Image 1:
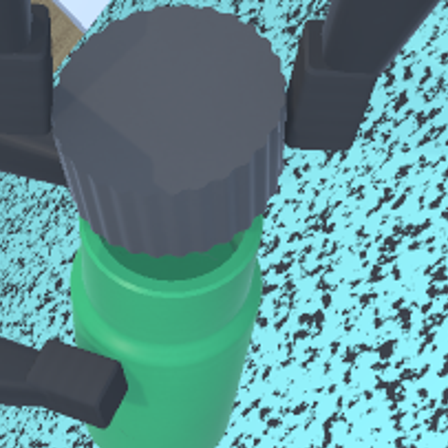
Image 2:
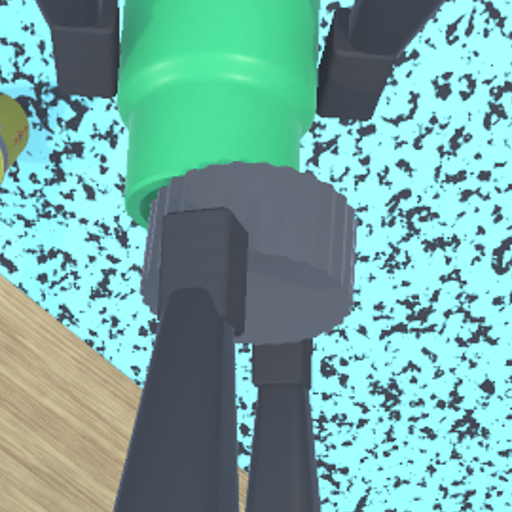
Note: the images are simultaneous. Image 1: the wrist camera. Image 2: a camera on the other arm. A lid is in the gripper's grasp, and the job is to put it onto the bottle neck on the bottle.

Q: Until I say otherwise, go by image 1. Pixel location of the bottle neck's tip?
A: (171, 215)
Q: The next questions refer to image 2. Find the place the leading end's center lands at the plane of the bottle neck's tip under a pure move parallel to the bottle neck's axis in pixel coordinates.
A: (252, 209)
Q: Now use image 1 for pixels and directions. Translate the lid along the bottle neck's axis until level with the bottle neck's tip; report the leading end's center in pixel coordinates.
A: (173, 176)
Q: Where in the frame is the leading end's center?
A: (174, 165)
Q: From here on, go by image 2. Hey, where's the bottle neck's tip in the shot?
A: (210, 213)
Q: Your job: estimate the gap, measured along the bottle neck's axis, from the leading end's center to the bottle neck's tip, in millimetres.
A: 2
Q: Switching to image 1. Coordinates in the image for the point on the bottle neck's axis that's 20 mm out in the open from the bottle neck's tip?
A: (178, 117)
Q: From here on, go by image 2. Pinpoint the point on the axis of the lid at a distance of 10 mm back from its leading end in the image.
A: (246, 281)
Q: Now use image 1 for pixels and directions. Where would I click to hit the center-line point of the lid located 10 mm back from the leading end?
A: (168, 116)
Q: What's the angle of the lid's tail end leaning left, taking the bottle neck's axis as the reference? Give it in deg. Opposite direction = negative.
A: 7.9
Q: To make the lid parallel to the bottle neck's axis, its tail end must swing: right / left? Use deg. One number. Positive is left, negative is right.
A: -7.9
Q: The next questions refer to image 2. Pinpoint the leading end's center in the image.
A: (252, 224)
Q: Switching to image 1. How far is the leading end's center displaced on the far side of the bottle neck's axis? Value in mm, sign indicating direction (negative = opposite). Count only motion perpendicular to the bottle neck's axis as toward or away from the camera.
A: 7
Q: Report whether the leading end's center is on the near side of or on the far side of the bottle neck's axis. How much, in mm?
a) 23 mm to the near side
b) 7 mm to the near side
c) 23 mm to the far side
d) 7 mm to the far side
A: d
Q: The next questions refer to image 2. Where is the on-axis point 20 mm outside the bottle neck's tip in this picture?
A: (203, 334)
